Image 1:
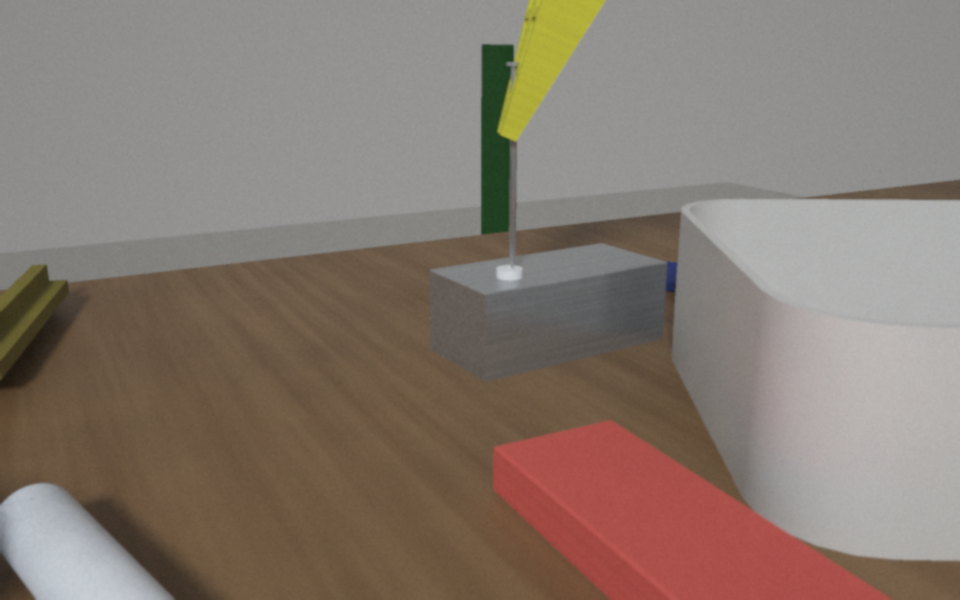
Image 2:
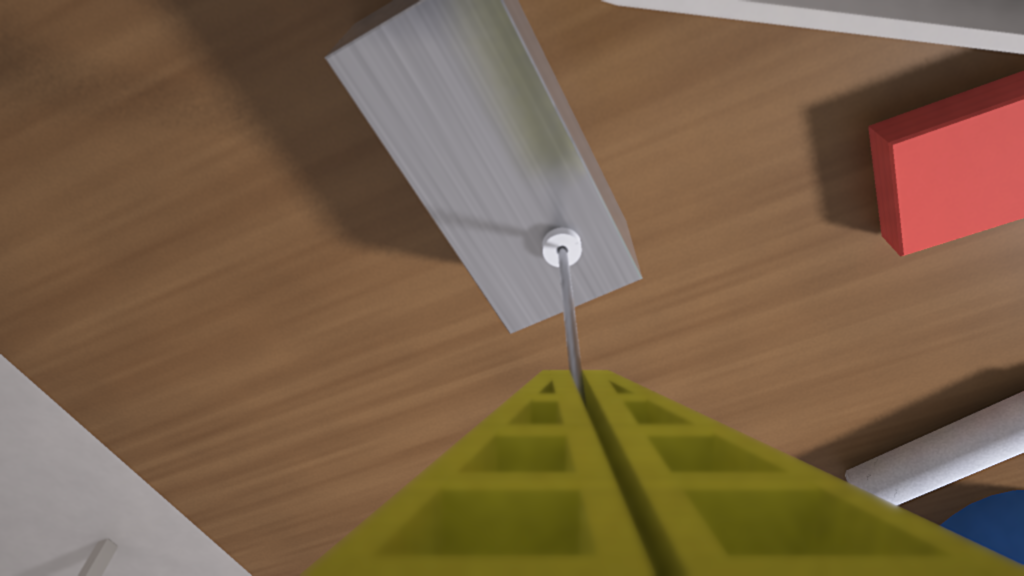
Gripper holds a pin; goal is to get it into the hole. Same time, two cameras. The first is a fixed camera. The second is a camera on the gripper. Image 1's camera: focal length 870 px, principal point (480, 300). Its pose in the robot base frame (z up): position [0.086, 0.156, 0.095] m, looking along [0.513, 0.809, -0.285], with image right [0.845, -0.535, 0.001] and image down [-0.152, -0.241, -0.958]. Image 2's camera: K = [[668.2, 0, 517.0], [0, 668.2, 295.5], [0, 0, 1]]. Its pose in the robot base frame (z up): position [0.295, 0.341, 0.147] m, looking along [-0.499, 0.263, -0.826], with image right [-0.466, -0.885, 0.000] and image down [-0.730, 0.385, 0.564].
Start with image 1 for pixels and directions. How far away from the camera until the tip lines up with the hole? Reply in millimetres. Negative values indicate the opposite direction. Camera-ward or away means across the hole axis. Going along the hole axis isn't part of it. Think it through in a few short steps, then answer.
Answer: Image 1: tip at (512, 267), hole at (509, 268)
Image 2: tip at (562, 247), hole at (562, 250)
Let g be the gap along the axis, d the offset away from image 1's camera, and s the offset to the right in image 1
s ≈ 0.8 mm
In image 1 it looks 0.2 mm out along the axis: 0.97 g + 0.25 d = 0.2
In image 2 it looks 0.1 mm across the axis (right is positive): -0.97 d + 0.25 s = 0.1
Solving: g = 0.2 mm, d = 0.1 mm
=> -0.1
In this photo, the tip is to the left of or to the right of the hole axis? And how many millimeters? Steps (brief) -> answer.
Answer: Tip at (512, 267), hole at (509, 268)
Gap along the axis ≈ 0.2 mm
Pushed straight in, it lands at (512, 268)
Its miss has a component of 2.6 px to the right
Scale that way ≈ 3.32 px/mm
Offset = 2.6 / 3.32 = 0.8 mm
=> Right, 0.8 mm
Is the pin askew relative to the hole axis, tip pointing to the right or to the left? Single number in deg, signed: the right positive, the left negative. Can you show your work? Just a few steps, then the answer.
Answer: Tip at (512, 267)
50 mm back along its center line: (514, 97)
If it were straight, that would be at (514, 97)
The difference has a component of 0.0 px to the right
At about 3.52 px/mm, that's 0.0 / 3.52 = 0.0 mm
Its back end leans asin(0.0 / 50) = 0° that way
=> 0
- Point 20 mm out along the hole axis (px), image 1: (510, 202)
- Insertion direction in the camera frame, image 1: [0.00, 0.96, 0.29]
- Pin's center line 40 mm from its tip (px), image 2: (576, 378)
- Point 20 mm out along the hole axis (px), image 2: (568, 307)
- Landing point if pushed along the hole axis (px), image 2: (562, 247)
